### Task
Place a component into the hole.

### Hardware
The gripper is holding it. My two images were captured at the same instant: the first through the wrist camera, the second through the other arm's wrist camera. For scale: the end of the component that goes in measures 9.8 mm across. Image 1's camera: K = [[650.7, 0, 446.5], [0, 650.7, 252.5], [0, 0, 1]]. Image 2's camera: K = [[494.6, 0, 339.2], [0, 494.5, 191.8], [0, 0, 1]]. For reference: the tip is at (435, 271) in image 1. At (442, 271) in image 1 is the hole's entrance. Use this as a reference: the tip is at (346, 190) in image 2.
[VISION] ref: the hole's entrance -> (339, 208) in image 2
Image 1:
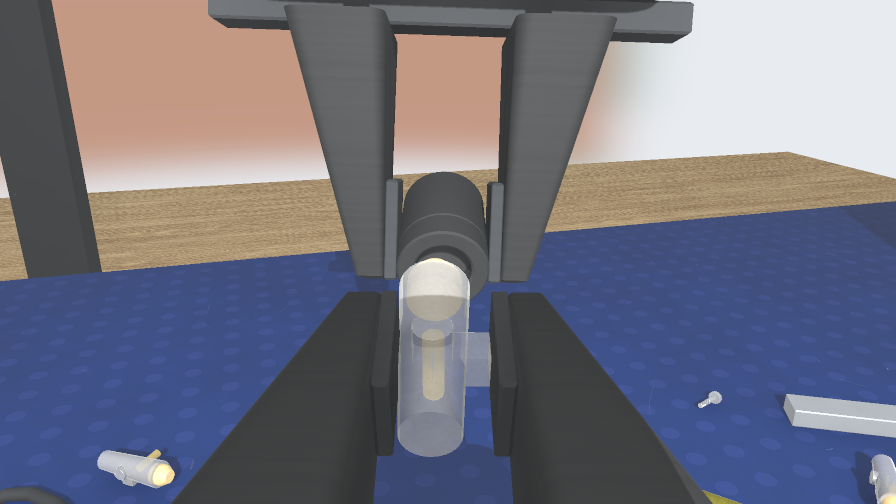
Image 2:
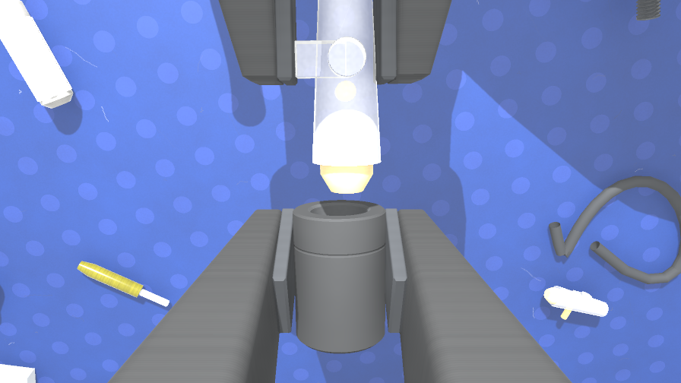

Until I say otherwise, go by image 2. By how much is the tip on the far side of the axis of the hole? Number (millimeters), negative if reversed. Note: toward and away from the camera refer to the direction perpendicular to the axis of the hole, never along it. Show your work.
Image 2: tip at (346, 190), hole at (339, 208)
Image 1: tip at (435, 271), hole at (442, 271)
Let g be the gap along the axis, d the offset away from image 2's camera, and s the offset to the right in image 2
s ≈ 1.5 mm
In image 2 it looks 3.4 mm out along the axis: 0.98 g + 0.21 d = 3.4
In image 1 it looks 0.0 mm out along the axis: 0.57 g + 0.82 d - 0.02 s = 0.0
Solving: g = 4.1 mm, d = -2.8 mm
Final answer: -2.8
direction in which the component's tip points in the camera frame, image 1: [0.00, -0.55, 0.84]
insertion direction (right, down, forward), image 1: [0.00, -0.55, 0.84]
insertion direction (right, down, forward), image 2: [0.01, 0.98, 0.18]
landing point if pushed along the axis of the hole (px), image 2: (347, 211)
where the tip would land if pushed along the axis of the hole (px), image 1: (435, 259)
